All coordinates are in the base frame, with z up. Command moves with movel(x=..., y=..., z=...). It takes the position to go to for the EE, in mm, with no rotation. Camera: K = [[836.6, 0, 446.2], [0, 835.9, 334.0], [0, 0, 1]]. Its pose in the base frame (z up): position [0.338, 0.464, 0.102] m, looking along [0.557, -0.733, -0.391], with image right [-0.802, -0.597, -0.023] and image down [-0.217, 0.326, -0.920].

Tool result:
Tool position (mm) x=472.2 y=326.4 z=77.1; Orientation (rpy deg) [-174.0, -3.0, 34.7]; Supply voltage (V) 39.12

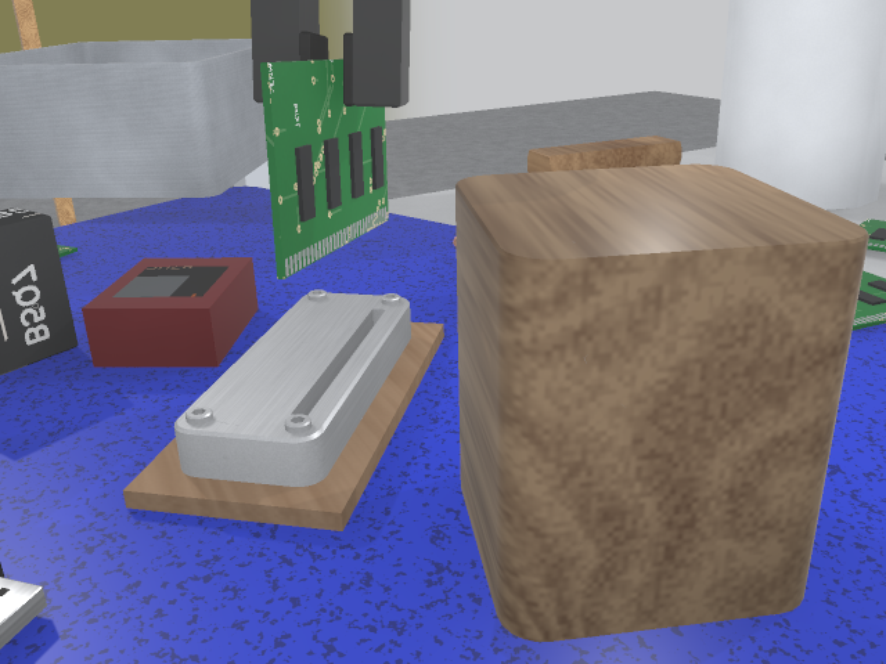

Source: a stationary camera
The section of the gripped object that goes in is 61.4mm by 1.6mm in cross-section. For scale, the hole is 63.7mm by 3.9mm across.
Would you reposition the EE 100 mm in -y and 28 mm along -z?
movel(x=472.2, y=226.4, z=49.1)
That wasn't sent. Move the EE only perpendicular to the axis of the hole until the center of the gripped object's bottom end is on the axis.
movel(x=476.1, y=324.0, z=77.1)
